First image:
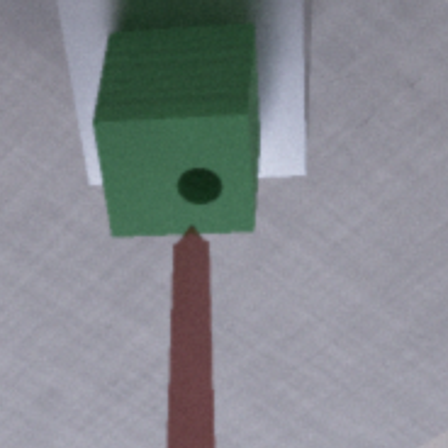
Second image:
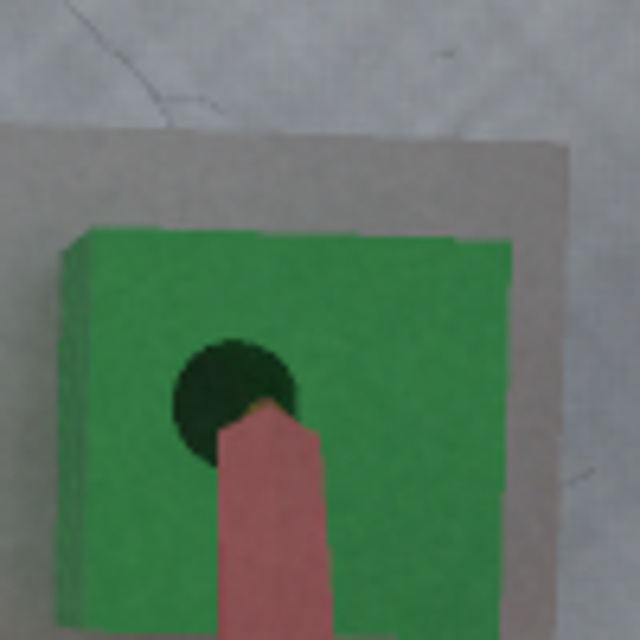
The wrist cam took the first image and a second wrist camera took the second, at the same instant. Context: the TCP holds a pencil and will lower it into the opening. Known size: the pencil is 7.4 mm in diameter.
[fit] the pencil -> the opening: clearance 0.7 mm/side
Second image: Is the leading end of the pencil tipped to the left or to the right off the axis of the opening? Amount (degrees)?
right, 6°
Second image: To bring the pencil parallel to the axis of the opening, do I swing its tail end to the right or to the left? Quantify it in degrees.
right, 6°
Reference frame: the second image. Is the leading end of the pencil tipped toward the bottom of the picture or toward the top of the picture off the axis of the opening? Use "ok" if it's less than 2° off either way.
up
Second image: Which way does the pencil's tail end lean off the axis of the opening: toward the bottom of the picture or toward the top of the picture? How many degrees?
down, 19°
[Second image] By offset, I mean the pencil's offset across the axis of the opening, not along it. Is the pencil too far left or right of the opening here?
right
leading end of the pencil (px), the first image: (191, 226)
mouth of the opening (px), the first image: (199, 186)
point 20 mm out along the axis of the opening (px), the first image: (192, 257)
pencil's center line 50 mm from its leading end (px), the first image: (191, 343)
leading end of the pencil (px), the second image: (265, 401)
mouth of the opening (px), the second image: (235, 405)
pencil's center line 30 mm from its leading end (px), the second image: (271, 552)
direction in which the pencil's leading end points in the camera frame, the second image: [-0.01, -0.45, 0.89]
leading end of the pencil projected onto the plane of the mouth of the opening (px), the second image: (245, 406)
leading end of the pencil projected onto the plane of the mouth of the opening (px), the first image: (196, 186)
